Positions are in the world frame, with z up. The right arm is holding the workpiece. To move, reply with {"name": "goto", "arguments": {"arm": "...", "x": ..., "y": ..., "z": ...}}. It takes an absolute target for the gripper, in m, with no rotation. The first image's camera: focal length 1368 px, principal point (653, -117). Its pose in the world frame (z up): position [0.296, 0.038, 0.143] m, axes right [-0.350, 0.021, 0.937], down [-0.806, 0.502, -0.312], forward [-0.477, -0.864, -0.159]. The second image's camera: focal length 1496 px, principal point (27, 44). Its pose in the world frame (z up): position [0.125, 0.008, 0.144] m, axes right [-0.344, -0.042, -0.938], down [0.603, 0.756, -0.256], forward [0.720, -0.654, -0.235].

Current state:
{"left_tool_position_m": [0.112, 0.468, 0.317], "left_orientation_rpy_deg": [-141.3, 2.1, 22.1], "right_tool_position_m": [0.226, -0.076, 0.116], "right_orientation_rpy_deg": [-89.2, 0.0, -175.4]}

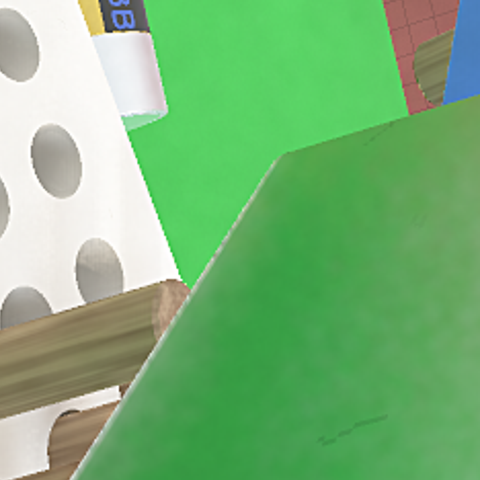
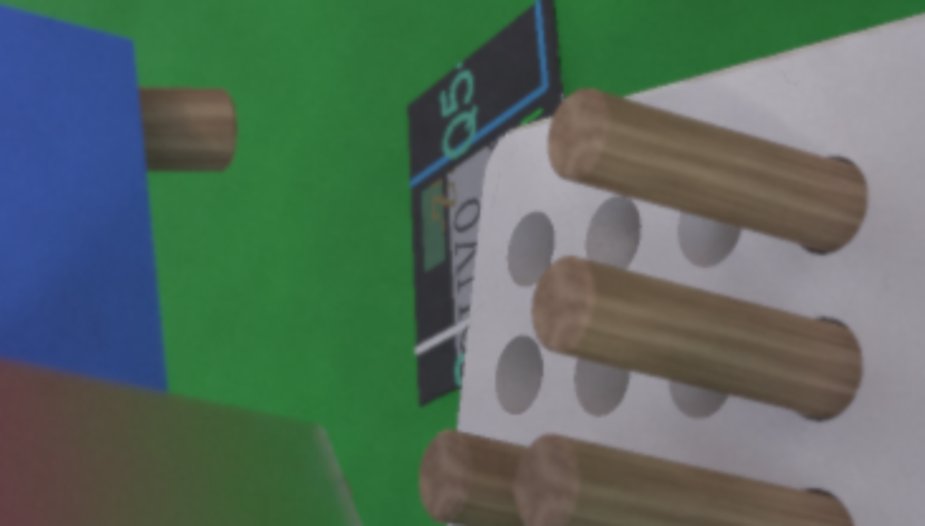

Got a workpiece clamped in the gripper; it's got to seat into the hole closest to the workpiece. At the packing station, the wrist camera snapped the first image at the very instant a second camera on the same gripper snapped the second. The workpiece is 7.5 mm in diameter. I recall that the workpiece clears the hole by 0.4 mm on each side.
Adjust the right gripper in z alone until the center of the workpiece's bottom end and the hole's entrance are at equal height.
{"name": "goto", "arguments": {"arm": "right", "x": 0.226, "y": -0.076, "z": 0.072}}
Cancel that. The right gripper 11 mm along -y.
{"name": "goto", "arguments": {"arm": "right", "x": 0.226, "y": -0.087, "z": 0.116}}
